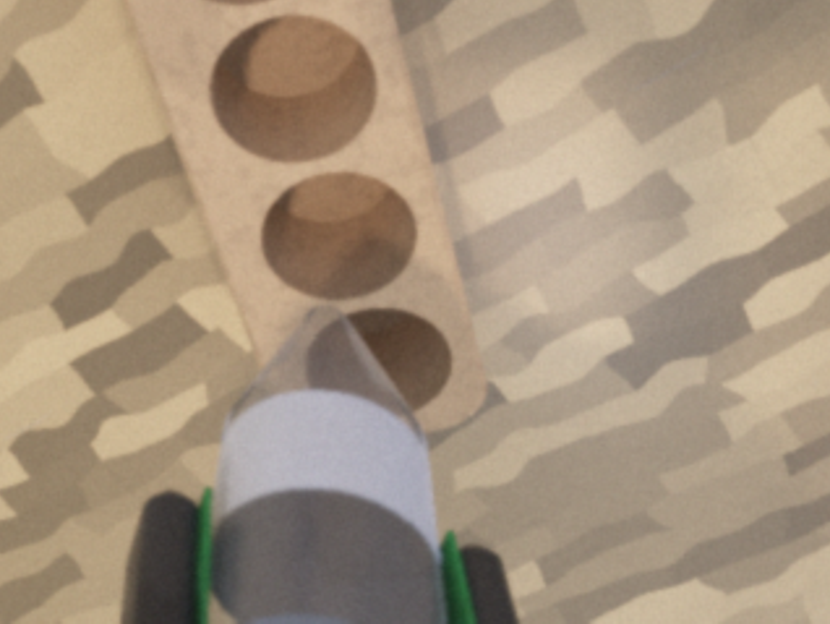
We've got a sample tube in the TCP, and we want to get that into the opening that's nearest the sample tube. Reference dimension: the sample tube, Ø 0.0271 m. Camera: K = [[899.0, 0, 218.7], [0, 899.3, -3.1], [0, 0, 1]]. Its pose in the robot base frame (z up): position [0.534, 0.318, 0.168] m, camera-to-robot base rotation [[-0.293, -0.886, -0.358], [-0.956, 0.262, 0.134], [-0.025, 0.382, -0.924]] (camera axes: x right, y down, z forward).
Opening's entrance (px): (338, 237)
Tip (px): (325, 322)
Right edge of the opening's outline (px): (417, 229)
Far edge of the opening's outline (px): (346, 299)
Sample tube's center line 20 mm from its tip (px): (323, 423)
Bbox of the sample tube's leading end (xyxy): [304, 305, 347, 339]
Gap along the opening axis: 0.0297 m
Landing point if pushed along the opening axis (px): (312, 209)

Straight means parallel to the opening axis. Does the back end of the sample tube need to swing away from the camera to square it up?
Yes

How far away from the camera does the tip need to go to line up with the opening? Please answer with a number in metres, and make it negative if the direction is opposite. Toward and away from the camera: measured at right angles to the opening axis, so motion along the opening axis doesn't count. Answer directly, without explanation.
+0.0071

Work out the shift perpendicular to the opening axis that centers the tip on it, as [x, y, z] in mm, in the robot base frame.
[-7.6, -3.2, 0.0]

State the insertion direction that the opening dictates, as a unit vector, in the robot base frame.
[0.00, 0.00, -1.00]

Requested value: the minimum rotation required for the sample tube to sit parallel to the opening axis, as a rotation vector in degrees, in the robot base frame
[5, -3, 0]

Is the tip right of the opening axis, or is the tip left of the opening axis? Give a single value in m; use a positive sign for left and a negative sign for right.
+0.0042

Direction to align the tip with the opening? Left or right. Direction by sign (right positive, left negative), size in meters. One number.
+0.0042

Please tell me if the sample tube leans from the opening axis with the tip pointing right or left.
Right

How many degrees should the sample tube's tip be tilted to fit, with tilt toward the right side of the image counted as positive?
-5°

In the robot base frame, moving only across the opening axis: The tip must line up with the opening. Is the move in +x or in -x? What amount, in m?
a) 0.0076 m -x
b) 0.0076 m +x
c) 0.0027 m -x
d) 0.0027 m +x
a
